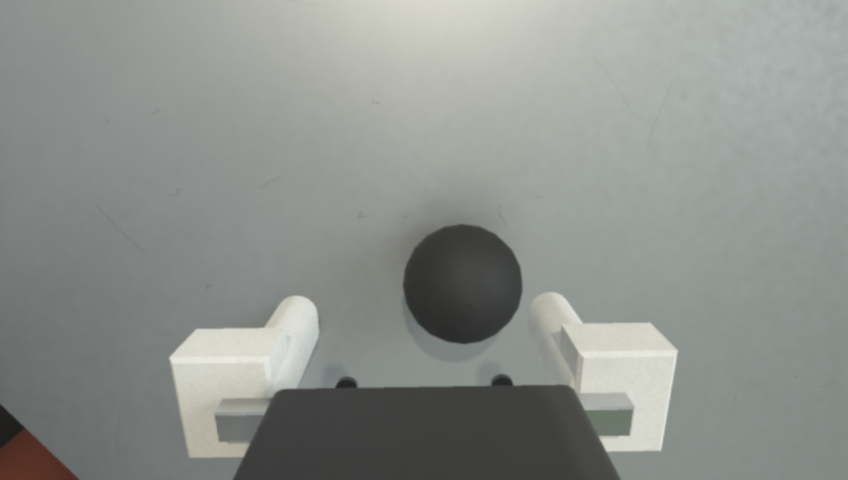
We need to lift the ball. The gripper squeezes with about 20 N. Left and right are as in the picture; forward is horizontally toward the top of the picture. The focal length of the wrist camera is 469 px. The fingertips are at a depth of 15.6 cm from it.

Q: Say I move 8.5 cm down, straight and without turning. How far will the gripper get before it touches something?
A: About 6.6 cm

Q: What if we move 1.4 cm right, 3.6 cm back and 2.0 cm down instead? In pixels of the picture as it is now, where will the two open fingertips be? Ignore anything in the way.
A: (372, 378) and (546, 376)

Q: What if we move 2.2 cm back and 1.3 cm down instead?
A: (330, 357) and (515, 355)

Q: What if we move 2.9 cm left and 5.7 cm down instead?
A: (281, 261) and (435, 259)

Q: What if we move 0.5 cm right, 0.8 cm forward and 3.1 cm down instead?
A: (346, 264) and (523, 262)

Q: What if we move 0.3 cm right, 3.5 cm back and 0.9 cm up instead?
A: (328, 424) and (534, 421)

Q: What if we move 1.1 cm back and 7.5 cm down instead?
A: (352, 269) and (492, 267)

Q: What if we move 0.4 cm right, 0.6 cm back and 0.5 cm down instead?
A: (334, 329) and (534, 326)

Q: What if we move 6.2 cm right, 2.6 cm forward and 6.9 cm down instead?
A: (482, 198) and (633, 196)
